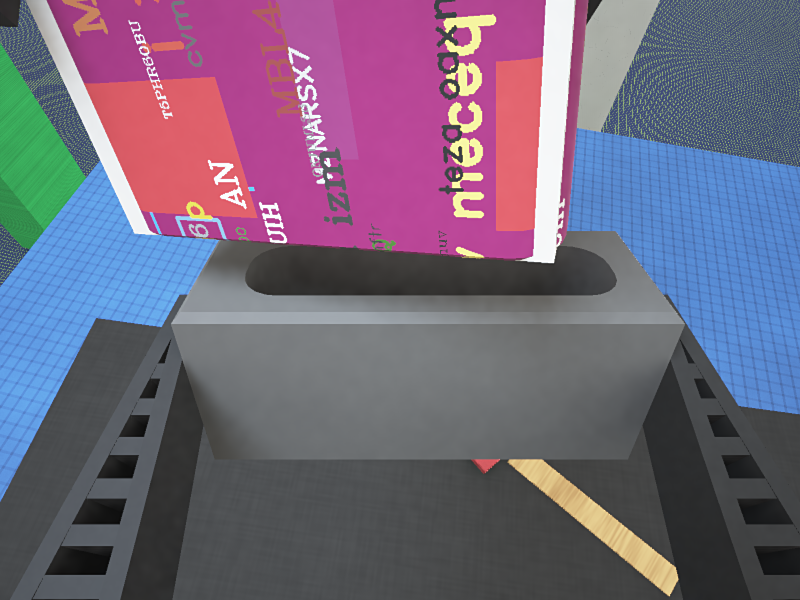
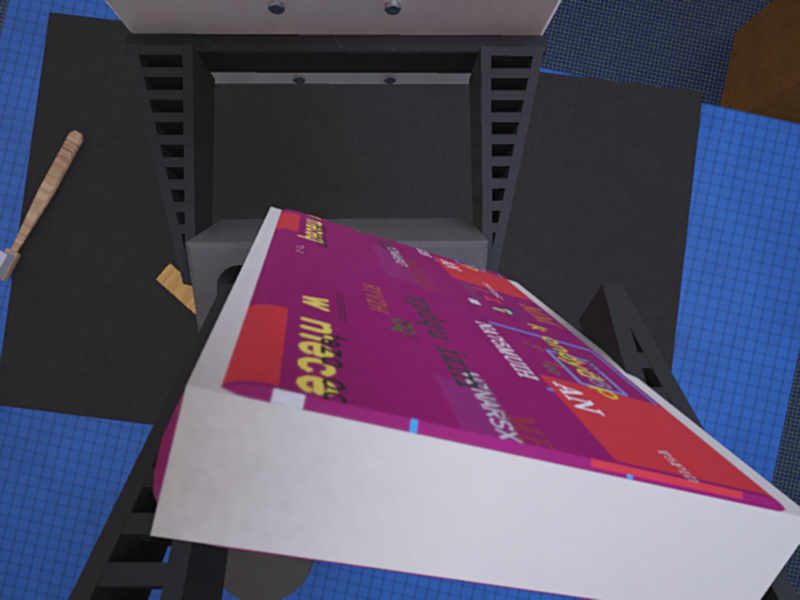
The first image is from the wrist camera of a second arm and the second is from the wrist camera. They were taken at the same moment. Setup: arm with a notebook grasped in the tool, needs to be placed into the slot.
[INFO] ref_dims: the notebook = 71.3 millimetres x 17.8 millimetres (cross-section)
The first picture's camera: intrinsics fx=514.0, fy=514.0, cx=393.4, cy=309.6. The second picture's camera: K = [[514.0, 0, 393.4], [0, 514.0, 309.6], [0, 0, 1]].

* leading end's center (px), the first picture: (337, 221)
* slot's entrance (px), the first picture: (429, 268)
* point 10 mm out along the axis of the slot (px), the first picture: (431, 223)
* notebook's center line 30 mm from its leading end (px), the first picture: (295, 12)
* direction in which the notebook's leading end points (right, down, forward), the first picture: [0.12, 0.80, 0.59]
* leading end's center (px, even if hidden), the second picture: (390, 273)
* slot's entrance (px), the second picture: (336, 293)
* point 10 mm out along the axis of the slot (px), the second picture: (333, 304)
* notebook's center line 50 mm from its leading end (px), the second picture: (429, 350)
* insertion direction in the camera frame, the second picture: [-0.03, -0.35, 0.94]
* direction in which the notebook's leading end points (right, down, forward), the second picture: [-0.15, -0.34, 0.93]
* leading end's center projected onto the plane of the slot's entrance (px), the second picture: (389, 258)
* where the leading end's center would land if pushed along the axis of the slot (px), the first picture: (343, 300)
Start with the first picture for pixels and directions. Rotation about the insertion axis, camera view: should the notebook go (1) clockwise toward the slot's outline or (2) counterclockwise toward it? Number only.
2
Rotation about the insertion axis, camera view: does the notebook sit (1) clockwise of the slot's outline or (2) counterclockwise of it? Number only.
1
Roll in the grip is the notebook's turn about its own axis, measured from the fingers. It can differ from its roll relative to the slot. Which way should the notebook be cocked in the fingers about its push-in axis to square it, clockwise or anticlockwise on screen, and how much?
anticlockwise, 19°
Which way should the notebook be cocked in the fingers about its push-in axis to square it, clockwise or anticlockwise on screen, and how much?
anticlockwise, 19°
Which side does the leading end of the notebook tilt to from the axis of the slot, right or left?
right
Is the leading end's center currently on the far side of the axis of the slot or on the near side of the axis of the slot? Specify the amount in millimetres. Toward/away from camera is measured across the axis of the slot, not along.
near side, 10.6 mm
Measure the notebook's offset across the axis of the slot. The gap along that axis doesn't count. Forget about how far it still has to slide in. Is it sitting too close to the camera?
Yes
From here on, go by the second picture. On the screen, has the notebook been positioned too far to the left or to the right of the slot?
It has been positioned too far to the right.
